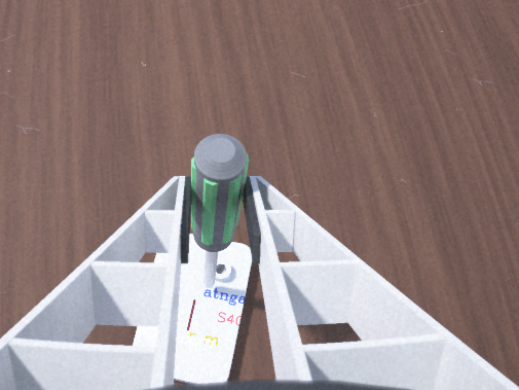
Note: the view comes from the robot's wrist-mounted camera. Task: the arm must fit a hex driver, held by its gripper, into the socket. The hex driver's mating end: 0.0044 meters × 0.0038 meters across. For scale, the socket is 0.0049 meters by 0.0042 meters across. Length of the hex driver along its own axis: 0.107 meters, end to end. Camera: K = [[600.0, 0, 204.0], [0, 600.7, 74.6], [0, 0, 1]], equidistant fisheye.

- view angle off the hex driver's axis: 17°

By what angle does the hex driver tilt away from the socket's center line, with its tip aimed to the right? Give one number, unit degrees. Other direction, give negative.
-1
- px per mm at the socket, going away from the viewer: 2.3
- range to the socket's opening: 24.7 cm
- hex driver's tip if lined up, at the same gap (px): (221,267)
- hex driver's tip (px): (209,283)
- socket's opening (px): (220,269)

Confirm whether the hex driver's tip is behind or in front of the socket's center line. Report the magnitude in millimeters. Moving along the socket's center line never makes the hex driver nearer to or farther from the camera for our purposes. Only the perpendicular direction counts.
in front, 7.1 mm
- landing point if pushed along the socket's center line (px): (208,285)
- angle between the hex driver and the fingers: 48°

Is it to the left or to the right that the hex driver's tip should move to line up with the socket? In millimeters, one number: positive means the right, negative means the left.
4.3

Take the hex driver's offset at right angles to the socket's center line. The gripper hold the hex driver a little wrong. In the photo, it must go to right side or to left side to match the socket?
Right side

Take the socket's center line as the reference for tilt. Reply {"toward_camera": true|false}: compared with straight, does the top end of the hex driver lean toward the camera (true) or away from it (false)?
{"toward_camera": false}

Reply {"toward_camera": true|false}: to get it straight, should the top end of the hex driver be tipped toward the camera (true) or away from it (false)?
{"toward_camera": true}
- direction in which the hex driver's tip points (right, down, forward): [-0.02, 0.61, 0.80]
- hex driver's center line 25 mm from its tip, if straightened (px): (209,265)
